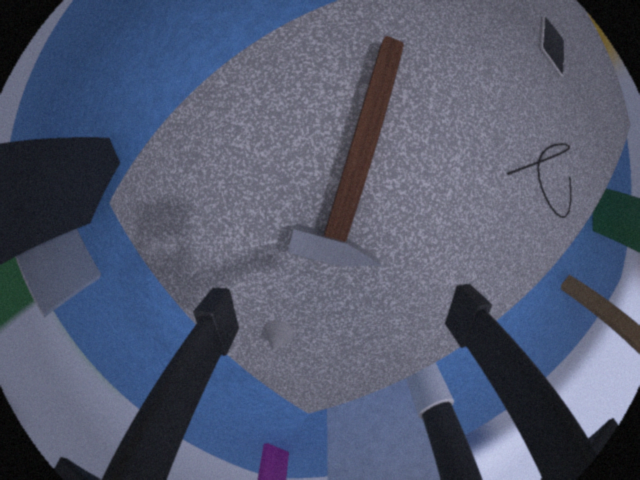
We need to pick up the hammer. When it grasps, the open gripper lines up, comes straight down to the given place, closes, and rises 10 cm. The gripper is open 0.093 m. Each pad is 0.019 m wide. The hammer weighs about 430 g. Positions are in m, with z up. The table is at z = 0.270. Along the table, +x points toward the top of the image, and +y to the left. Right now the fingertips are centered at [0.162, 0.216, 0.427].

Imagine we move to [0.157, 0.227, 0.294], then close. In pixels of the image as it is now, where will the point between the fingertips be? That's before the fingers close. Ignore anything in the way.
[321, 232]

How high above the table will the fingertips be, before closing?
0.024 m

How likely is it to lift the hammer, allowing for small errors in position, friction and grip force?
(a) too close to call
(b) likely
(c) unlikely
c
